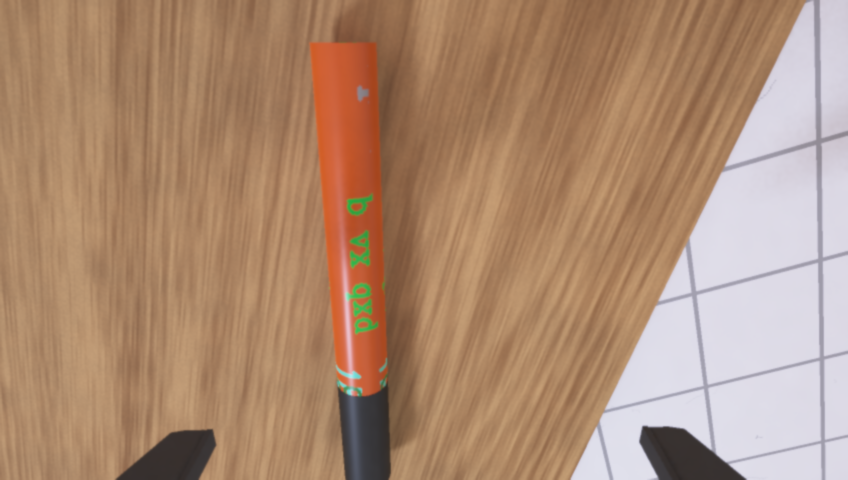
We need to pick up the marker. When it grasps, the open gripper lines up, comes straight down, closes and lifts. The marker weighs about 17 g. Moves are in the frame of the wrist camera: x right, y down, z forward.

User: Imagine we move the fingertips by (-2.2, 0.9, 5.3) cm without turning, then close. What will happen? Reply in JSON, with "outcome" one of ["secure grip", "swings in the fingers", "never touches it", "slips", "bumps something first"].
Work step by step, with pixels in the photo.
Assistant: Open fingertips: (217, 399) and (500, 396)
Their height above the table: 0.7 cm
Way in: clear.
The fingers overlap it by 0.9 cm from their tips.
Width at the pads: 1.5 cm
Once gripped, the pads press on it head-on.
Weight: about 17 g
Center of mass: (358, 298), 3.8 cm horizontally from the middle of where it's gripped
The pads can hold that.
Answer: {"outcome": "secure grip"}
